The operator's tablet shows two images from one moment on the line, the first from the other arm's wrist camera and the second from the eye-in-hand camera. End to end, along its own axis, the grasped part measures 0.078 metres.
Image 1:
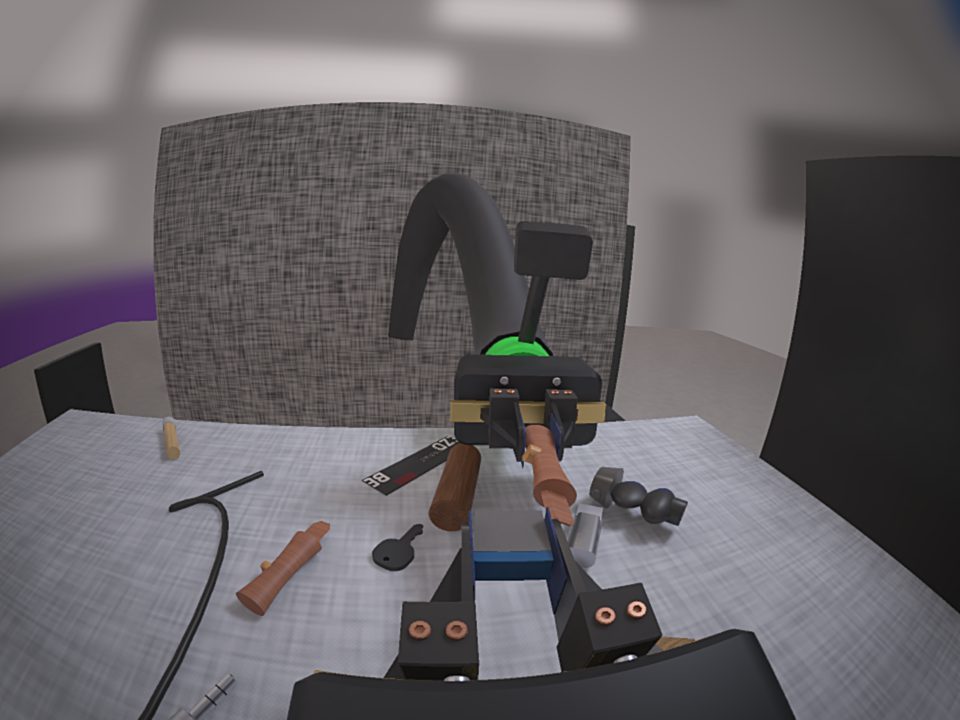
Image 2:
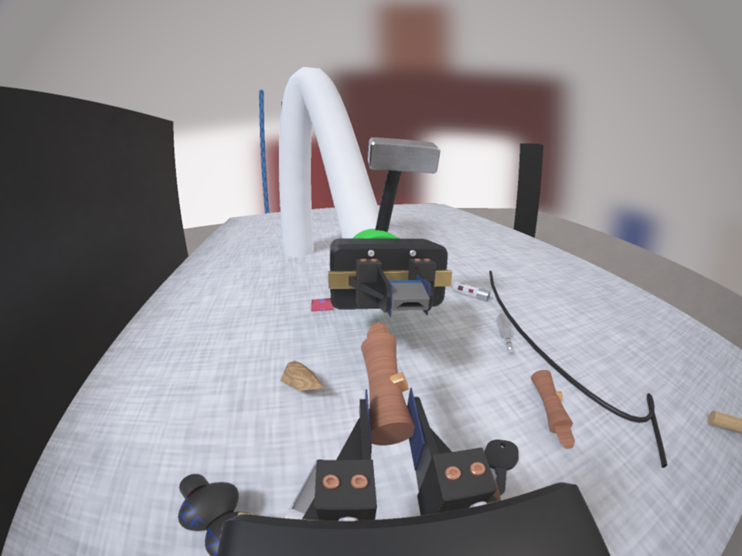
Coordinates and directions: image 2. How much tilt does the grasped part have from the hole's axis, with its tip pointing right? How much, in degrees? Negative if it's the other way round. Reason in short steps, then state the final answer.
Tip at (375, 323)
50 mm back along its center line: (384, 384)
If it were straight, that would be at (384, 384)
The difference has a component of 0.0 px right
At about 2.18 px/mm, that's 0.0 / 2.18 = 0.0 mm
Its back end leans asin(0.0 / 50) = 0° that way
Answer: 0
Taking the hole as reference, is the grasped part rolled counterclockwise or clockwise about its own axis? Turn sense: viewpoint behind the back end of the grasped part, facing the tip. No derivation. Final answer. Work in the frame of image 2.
Counterclockwise
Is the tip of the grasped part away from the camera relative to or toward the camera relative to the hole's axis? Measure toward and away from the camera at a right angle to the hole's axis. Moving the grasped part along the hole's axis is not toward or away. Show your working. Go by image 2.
Image 2: tip at (375, 323), hole at (411, 304)
Image 1: tip at (564, 523), hole at (507, 519)
Let g be the gap along the axis, d the offset away from image 2's camera, and s the offset to the right in image 2
s ≈ -23.4 mm
In image 2 it looks 3.7 mm out along the axis: 0.54 g + 0.84 d + 0.1 s = 3.7
In image 1 it looks -4.0 mm out along the axis: 0.6 g - 0.74 d + 0.31 s = -4.0
Solving: g = 8.0 mm, d = 2.1 mm
Answer: Away
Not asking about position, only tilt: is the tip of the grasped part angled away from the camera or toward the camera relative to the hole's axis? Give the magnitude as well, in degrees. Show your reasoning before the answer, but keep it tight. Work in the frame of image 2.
Tip at (375, 323)
50 mm back along its center line: (384, 384)
If it were straight, that would be at (384, 384)
The difference has a component of 0.0 px toward the camera
At about 1.49 px/mm, that's 0.0 / 1.49 = 0.0 mm
Its back end leans asin(0.0 / 50) = 0° that way
Answer: 0°
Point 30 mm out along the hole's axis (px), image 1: (503, 476)
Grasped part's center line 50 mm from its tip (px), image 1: (545, 462)
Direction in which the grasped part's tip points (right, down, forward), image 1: [-0.01, 0.23, -0.97]
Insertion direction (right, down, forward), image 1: [-0.01, 0.23, -0.97]
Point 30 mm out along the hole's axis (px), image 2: (421, 333)
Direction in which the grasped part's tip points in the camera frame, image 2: [-0.07, -0.43, 0.90]
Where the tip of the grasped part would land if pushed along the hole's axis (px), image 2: (374, 316)
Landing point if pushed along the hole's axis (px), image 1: (568, 536)
